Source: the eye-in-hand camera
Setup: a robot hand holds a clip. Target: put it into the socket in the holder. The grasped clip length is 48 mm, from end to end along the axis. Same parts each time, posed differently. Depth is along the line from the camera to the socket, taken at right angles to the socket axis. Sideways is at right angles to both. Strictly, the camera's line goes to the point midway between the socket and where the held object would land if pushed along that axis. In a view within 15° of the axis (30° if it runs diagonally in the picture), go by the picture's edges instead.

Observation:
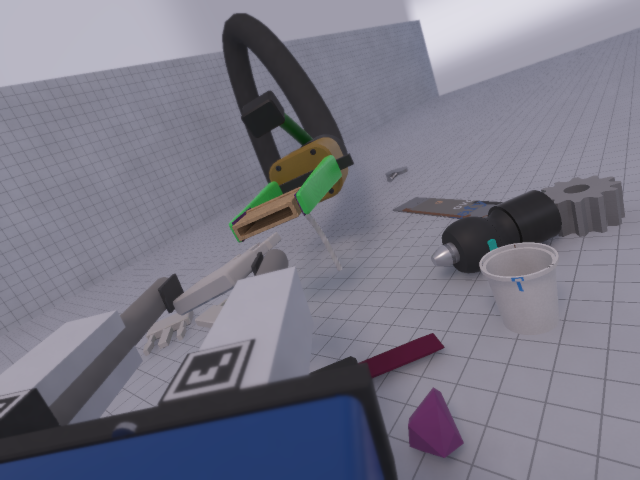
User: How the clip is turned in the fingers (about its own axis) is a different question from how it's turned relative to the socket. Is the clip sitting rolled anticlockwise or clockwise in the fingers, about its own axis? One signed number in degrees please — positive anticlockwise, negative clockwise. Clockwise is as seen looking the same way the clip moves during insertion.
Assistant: 19
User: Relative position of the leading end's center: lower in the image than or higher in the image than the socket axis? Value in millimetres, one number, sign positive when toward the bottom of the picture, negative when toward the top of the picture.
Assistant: 6.4
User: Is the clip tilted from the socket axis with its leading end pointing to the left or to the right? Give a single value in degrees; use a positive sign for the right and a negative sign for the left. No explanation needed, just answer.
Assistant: 12
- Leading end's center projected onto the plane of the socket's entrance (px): (270, 232)
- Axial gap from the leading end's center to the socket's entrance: 23.4 mm

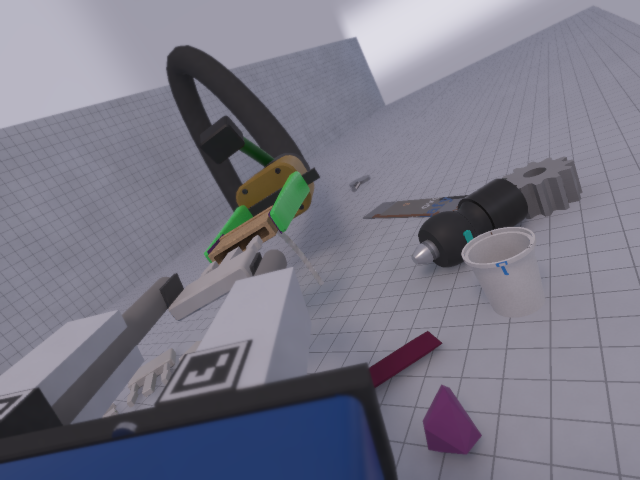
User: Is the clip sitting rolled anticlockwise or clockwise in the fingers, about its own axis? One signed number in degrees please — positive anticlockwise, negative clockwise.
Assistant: 16
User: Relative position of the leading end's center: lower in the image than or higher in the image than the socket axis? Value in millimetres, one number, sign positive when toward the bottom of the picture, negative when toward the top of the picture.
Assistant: 0.0
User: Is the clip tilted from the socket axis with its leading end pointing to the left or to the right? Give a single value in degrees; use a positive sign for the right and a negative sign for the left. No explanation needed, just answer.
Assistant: 0
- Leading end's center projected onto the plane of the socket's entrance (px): (241, 245)
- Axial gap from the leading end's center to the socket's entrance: 11.2 mm

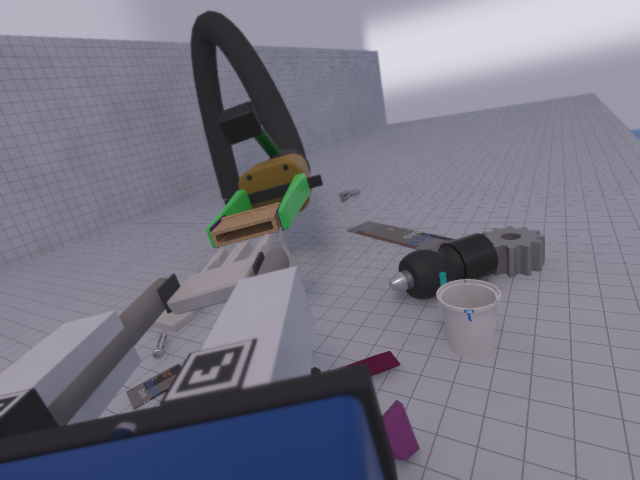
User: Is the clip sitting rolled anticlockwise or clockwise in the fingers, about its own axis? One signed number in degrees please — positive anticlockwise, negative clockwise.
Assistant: 7
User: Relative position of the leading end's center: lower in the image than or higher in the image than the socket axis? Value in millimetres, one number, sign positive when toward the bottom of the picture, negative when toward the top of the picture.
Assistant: -1.6
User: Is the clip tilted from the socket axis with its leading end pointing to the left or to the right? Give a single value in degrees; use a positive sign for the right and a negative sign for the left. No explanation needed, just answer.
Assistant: 8
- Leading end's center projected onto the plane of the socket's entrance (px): (255, 229)
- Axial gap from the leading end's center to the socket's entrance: 27.7 mm

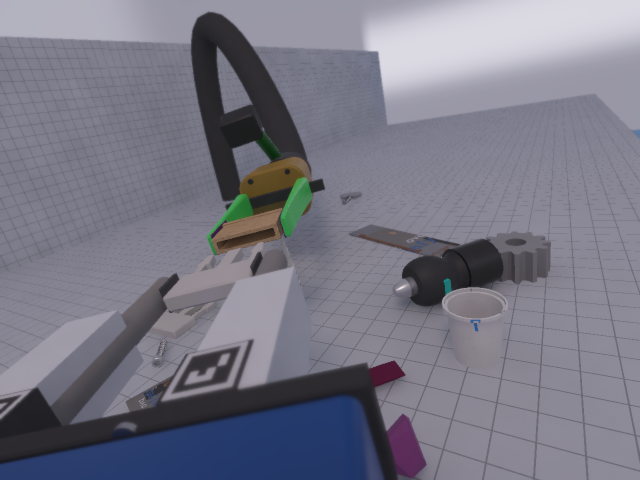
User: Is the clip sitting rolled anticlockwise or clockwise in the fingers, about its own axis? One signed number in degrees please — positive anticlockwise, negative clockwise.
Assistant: 0
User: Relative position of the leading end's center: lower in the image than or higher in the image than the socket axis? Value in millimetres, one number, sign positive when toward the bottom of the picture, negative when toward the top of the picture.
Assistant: 0.0
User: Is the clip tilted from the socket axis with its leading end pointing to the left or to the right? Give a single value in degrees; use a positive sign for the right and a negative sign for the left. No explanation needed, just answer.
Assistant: 0
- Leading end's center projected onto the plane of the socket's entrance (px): (245, 239)
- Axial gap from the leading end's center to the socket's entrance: 22.2 mm

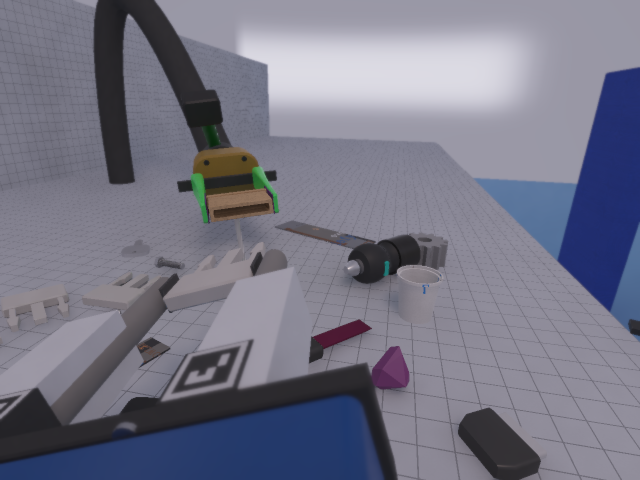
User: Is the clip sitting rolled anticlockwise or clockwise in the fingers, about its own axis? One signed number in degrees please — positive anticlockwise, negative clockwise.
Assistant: 0
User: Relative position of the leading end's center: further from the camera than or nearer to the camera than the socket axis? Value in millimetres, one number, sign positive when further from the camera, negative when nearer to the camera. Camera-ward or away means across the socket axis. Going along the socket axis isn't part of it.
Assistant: 8.1
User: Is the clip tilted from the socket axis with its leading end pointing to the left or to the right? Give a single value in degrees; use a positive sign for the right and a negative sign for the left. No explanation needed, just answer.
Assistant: 19
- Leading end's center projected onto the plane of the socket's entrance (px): (229, 227)
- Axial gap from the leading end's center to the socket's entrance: 48.6 mm

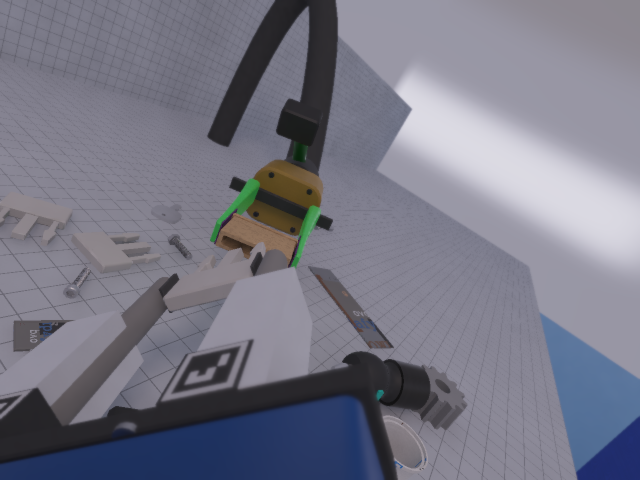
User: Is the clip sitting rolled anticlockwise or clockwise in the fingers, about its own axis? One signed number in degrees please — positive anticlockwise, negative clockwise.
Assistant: 0
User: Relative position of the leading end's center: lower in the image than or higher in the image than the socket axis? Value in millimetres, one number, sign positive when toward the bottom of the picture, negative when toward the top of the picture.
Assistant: -0.7
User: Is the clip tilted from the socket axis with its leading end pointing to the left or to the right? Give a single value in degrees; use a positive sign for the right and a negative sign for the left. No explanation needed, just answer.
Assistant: 0
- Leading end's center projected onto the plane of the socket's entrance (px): (238, 250)
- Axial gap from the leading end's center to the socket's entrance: 3.3 mm

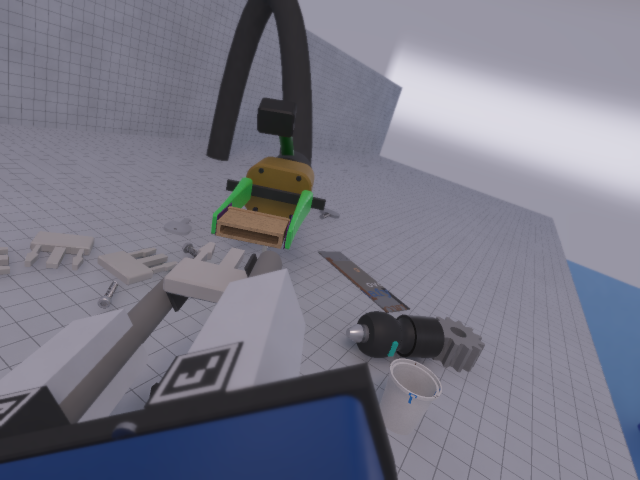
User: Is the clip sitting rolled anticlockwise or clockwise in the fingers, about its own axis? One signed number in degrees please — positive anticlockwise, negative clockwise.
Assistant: -29
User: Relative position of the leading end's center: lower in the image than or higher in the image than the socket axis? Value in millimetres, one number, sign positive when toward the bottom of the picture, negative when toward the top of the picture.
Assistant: 0.2
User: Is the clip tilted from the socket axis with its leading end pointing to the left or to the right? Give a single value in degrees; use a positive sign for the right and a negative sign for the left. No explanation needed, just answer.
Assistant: 0
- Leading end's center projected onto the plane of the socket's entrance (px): (249, 235)
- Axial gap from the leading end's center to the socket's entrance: 29.3 mm

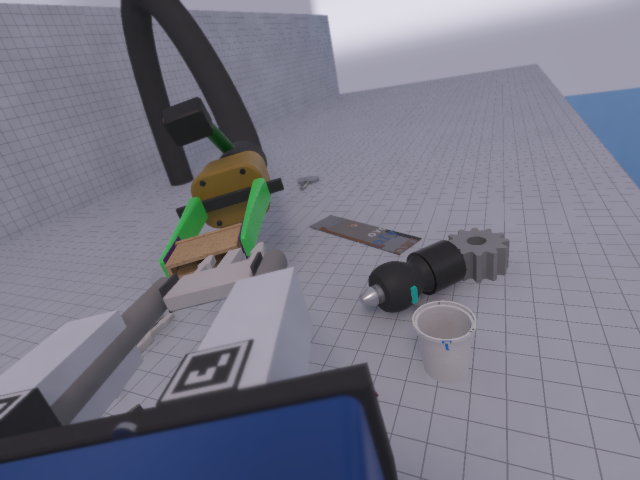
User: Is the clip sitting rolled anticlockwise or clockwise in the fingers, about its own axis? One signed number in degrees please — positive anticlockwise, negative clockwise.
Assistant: 0
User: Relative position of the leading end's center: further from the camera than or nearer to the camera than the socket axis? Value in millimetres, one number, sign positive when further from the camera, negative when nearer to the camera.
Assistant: -13.0
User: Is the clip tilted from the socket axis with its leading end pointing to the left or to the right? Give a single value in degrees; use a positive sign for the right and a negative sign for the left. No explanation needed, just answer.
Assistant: 9
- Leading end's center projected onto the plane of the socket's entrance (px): (237, 251)
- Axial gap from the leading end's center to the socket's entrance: 1.9 mm
